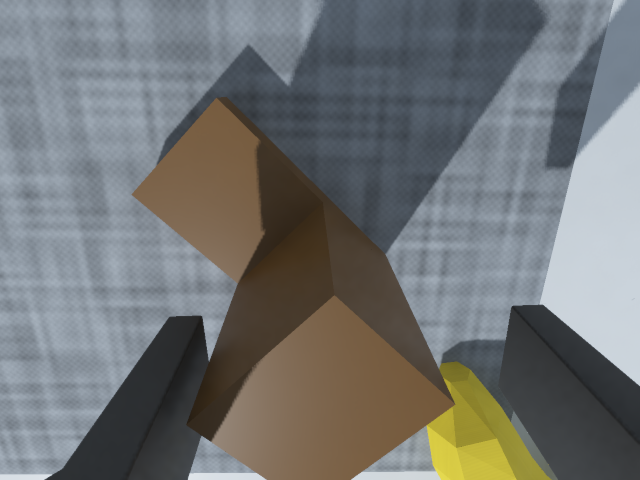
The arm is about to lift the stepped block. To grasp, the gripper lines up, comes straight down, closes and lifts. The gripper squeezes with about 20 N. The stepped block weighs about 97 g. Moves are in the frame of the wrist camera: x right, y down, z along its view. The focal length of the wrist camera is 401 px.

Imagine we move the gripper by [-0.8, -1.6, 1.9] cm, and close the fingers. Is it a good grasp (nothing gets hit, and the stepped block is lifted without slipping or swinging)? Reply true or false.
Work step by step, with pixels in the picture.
Open fingertips: [198, 283] and [445, 276]
Their height above the table: 2.4 cm
Way in: clear.
The fingers overlap it by 4.8 cm from their tips.
Width at the pads: 4.9 cm
Once gripped, the pads press on it head-on.
Weight: about 97 g
Center of mass: [297, 285], 0.6 cm horizontally from the middle of where it's gripped
The pads can hold that.
Answer: true
